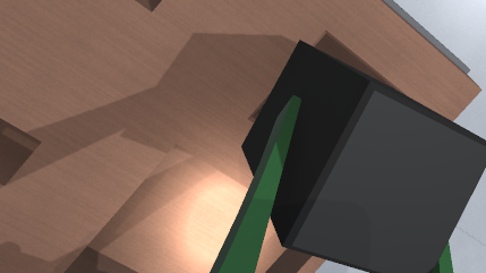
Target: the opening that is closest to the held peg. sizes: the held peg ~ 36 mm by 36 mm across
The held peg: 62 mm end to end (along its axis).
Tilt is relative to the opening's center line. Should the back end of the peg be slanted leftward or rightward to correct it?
It should be slanted leftward.

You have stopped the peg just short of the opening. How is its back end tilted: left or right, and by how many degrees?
Right, 14°

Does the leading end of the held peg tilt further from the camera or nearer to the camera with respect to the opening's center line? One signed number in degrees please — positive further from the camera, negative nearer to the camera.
4

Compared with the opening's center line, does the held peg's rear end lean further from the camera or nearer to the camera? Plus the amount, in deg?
4° nearer

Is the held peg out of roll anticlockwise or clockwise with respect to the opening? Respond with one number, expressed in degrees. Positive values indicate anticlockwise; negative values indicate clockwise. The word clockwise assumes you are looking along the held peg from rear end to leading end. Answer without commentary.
10

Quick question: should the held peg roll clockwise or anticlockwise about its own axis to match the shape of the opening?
Clockwise

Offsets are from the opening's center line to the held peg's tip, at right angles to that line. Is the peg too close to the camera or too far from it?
Too close

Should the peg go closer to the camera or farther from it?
Farther

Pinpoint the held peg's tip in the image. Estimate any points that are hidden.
[320, 114]

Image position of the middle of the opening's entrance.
[332, 109]

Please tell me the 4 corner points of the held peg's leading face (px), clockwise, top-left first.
[300, 44], [387, 89], [340, 179], [246, 142]

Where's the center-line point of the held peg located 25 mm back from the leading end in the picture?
[345, 139]

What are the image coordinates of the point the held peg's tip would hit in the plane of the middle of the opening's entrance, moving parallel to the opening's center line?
[320, 104]

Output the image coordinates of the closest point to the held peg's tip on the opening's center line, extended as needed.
[334, 119]

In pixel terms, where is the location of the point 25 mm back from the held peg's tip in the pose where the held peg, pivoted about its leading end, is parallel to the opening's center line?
[324, 150]

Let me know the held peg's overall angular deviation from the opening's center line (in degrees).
15

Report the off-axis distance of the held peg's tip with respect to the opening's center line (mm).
4.5
